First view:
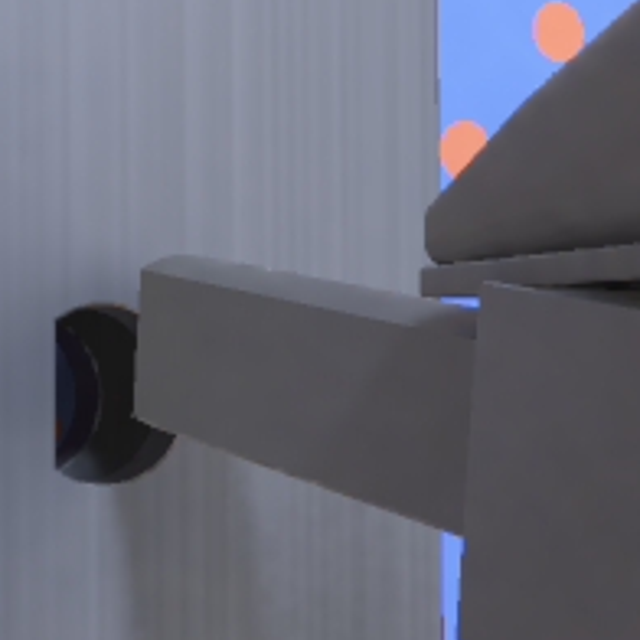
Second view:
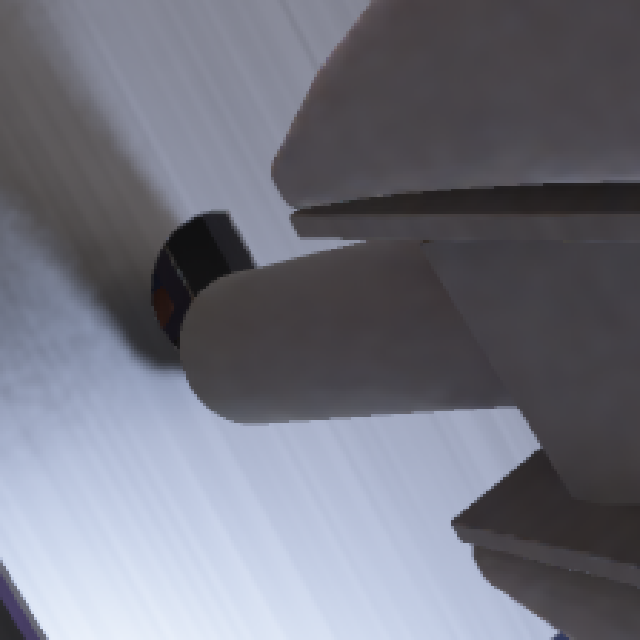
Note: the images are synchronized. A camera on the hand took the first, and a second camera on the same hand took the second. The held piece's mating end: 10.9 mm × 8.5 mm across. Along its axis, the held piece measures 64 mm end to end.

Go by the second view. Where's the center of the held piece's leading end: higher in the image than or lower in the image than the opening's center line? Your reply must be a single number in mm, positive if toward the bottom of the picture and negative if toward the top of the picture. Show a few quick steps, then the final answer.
Tip at (245, 348), opening at (221, 288)
Gap along the axis ≈ 4.9 mm
Pushed straight in, it lands at (214, 344)
Its miss has a component of 56.9 px toward the bottom of the picture
Scale that way ≈ 13.51 px/mm
Offset = 56.9 / 13.51 = 4.2 mm
Final answer: 4.2
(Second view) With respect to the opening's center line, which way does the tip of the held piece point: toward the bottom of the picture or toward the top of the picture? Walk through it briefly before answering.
Tip at (245, 348)
30 mm back along its center line: (455, 315)
If it were straight, that would be at (490, 377)
The difference has a component of 58.7 px toward the top of the picture
At about 17.29 px/mm, that's 58.7 / 17.29 = 3.4 mm
Its back end leans asin(3.4 / 30) = 7° that way, so its tip points toward the bottom of the picture
Final answer: Down
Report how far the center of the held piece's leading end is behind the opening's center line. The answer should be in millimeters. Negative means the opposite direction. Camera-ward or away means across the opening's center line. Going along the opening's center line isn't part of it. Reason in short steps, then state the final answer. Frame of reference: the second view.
The second view: tip at (245, 348), opening at (221, 288)
The first view: tip at (178, 341), opening at (105, 394)
Let g be the gap along the axis, d the offset away from the second view's camera, and s the offset downward in the second view
s ≈ 4.2 mm
In the second view it looks 2.0 mm out along the axis: 0.46 g + 0.89 d - 0.03 s = 2.0
In the first view it looks 4.5 mm out along the axis: 0.4 g - 0.73 d + 0.56 s = 4.5
Solving: g = 5.0 mm, d = -0.2 mm
Final answer: -0.2
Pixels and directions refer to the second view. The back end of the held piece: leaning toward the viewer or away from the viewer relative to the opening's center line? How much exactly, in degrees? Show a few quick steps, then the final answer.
If it were straight, the held piece would be seen about 29° from end-on
It's seen about 24° from end-on
Its back end leans 29 - 24 = 5° toward the viewer, so its tip points away from the viewer
Final answer: 5° toward
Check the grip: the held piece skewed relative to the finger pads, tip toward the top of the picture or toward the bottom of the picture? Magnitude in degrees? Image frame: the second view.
8° down
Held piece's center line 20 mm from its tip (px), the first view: (336, 384)
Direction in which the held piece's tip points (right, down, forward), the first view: [-0.46, -0.12, 0.88]
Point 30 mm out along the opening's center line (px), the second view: (450, 302)
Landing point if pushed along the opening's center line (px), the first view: (144, 343)
